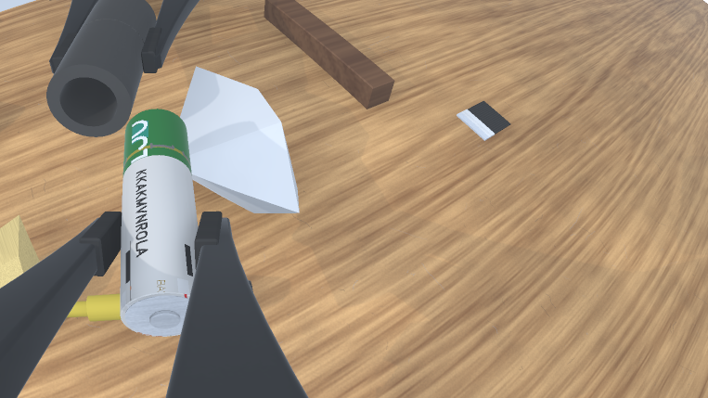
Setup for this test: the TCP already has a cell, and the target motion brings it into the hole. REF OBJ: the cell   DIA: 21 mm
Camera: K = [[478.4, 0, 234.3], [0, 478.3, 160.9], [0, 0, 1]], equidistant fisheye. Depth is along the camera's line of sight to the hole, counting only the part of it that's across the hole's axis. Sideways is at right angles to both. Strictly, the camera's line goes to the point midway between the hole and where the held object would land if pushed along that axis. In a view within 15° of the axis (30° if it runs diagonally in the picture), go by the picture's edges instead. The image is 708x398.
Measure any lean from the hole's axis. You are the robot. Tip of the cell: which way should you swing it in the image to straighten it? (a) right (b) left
a

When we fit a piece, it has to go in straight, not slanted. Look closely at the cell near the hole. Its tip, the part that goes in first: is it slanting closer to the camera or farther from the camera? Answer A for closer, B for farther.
B

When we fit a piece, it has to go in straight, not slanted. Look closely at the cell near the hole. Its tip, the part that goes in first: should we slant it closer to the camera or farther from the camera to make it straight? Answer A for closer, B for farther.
A

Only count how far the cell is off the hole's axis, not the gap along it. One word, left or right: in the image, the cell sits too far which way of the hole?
right
